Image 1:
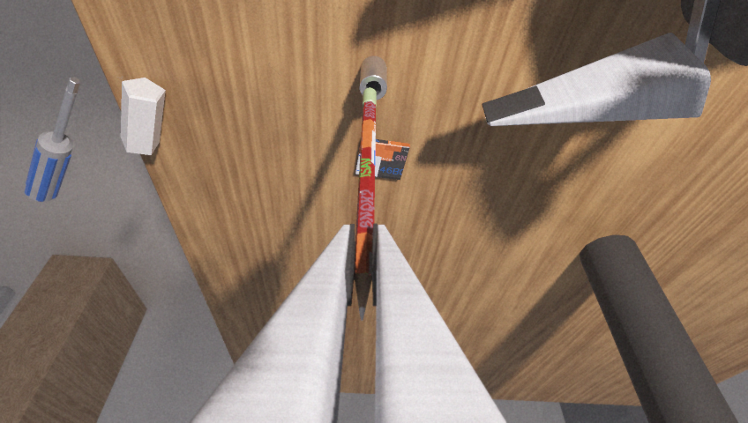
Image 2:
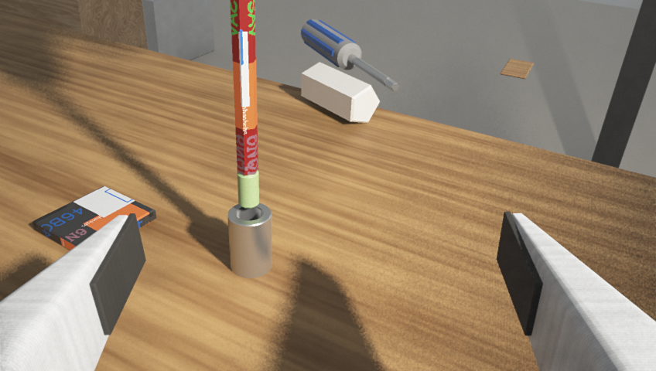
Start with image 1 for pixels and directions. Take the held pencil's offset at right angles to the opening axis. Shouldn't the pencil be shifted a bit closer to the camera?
Yes

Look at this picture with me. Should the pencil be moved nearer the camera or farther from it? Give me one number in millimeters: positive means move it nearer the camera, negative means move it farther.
+1.6 mm

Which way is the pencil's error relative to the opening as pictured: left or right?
Left
